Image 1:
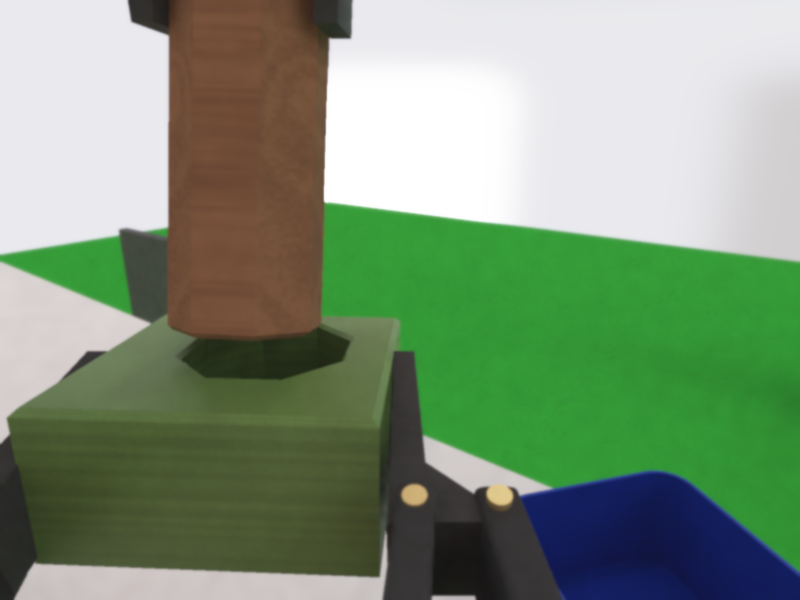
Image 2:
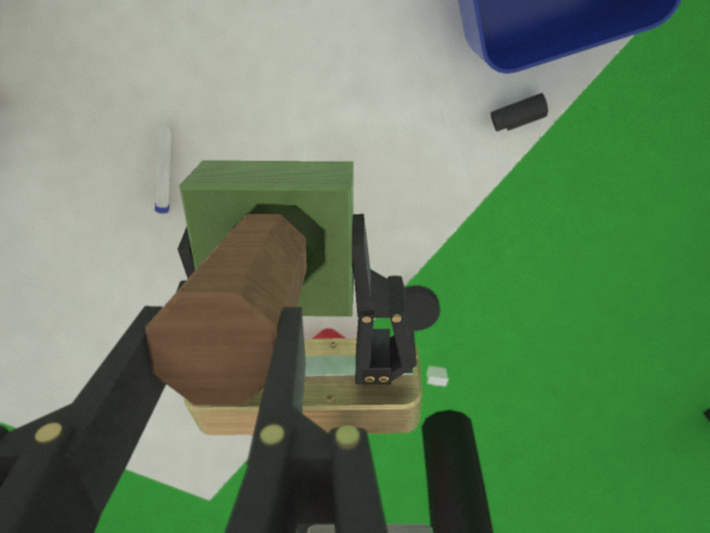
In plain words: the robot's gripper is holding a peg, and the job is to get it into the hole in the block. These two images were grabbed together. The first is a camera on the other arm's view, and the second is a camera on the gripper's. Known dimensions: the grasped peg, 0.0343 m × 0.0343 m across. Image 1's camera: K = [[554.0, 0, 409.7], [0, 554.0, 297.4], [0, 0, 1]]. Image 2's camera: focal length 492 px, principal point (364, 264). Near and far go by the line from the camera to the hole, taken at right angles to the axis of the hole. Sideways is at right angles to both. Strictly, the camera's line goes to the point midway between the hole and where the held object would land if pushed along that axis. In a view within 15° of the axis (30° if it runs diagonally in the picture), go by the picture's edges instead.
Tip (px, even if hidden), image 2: (266, 252)
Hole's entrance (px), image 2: (280, 247)
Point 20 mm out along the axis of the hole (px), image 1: (265, 269)
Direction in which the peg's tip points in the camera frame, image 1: [-0.04, 1.00, 0.09]
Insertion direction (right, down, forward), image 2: [0.01, -0.49, 0.87]
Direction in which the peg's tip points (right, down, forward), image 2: [-0.02, -0.33, 0.94]
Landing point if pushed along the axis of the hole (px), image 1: (248, 346)
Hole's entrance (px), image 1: (269, 346)
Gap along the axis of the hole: 4.5 mm
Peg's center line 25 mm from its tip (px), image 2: (255, 272)
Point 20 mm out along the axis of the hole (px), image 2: (272, 270)
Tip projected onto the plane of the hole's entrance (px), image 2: (268, 247)
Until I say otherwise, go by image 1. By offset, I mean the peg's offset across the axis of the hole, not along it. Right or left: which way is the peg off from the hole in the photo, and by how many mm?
Left, 5.1 mm
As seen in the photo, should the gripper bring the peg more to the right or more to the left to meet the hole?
It should bring it more to the right.
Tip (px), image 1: (247, 329)
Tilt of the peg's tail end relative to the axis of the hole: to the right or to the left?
Right
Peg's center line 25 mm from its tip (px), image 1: (249, 228)
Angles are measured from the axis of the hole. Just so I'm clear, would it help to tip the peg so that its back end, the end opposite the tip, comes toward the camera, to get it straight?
Yes
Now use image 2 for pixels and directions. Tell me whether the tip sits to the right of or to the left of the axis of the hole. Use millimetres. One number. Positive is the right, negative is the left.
-4.8
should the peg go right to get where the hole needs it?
yes
